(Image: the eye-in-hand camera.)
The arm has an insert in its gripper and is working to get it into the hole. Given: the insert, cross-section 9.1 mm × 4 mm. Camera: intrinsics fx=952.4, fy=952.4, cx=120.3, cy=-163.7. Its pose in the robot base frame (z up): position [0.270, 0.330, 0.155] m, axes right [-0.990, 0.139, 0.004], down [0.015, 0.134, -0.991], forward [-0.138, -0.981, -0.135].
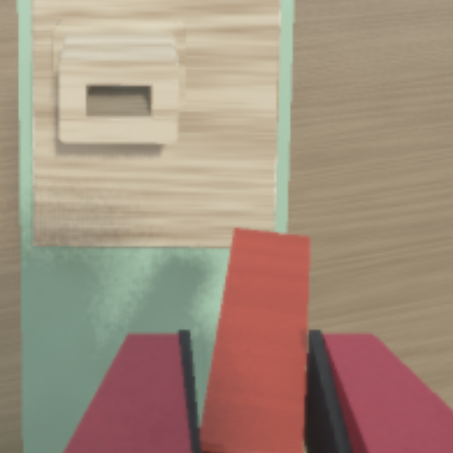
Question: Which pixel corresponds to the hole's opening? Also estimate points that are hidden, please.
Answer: (118, 101)
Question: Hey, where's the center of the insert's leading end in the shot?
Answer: (272, 245)
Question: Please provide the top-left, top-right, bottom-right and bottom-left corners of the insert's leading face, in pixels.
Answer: (238, 229), (307, 237), (306, 261), (237, 252)
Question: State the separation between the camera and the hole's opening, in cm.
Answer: 15.5 cm
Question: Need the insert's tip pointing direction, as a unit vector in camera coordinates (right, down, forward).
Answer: [0.21, -0.18, 0.96]
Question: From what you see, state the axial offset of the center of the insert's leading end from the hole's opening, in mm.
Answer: 34.7 mm
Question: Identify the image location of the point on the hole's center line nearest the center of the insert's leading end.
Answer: (115, 220)
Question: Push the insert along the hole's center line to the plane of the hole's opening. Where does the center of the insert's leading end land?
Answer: (239, 121)
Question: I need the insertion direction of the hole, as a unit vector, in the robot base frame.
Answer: [-0.15, -0.99, 0.00]
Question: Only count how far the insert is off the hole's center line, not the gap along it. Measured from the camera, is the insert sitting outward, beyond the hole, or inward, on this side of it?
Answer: Outward
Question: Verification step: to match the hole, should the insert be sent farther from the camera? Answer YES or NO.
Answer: NO
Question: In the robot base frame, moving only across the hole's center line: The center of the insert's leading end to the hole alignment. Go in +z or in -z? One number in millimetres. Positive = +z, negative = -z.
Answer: 3.0
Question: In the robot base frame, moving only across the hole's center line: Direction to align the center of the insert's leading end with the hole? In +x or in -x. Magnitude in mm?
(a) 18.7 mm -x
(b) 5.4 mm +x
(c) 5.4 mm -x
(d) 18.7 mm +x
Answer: d
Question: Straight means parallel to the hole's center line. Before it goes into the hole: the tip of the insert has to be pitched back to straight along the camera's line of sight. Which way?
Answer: Away from the lens
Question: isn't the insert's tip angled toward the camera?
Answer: yes
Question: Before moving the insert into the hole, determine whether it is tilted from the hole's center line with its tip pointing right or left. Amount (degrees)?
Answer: Right, 12°
